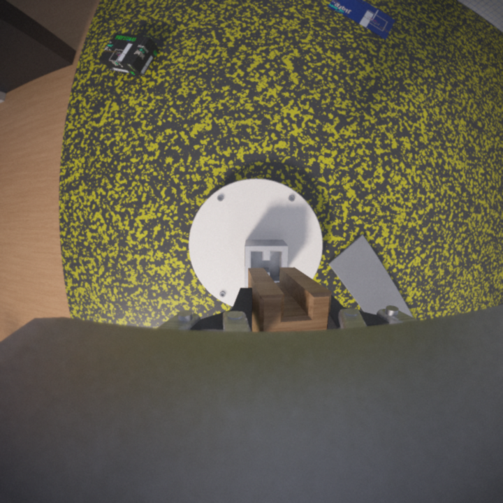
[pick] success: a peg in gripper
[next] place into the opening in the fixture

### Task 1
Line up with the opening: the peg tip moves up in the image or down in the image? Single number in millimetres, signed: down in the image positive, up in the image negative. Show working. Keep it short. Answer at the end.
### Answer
Tip at (270, 289), opening at (266, 266)
Gap along the axis ≈ 80.8 mm
Pushed straight in, it lands at (264, 256)
Its miss has a component of 10.4 px up in the image
Scale that way ≈ 1.17 px/mm
Offset = 10.4 / 1.17 = 8.9 mm
Final answer: 8.9
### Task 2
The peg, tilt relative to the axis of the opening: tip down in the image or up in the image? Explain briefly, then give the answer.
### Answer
Tip at (270, 289)
50 mm back along its center line: (295, 328)
If it were straight, that would be at (281, 340)
The difference has a component of 10.9 px up in the image
At about 2.6 px/mm, that's 10.9 / 2.6 = 4.2 mm
Its tail end leans asin(4.2 / 50) = 5° that way, so its tip points down in the image
Final answer: Down
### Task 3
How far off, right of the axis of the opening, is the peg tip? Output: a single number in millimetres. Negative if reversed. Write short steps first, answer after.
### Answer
Tip at (270, 289), opening at (266, 266)
Gap along the axis ≈ 80.8 mm
Pushed straight in, it lands at (264, 256)
Its miss has a component of 2.3 px left
Scale that way ≈ 1.2 px/mm
Offset = 2.3 / 1.2 = 1.9 mm
Final answer: -1.9
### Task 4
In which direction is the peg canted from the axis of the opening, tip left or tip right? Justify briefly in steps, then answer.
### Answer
Tip at (270, 289)
50 mm back along its center line: (295, 328)
If it were straight, that would be at (281, 340)
The difference has a component of 14.0 px right
At about 3.01 px/mm, that's 14.0 / 3.01 = 4.7 mm
Its tail end leans asin(4.7 / 50) = 5° that way, so its tip points left
Final answer: Left
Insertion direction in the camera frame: [0.00, -0.20, 0.98]
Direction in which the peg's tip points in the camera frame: [-0.09, -0.12, 0.99]
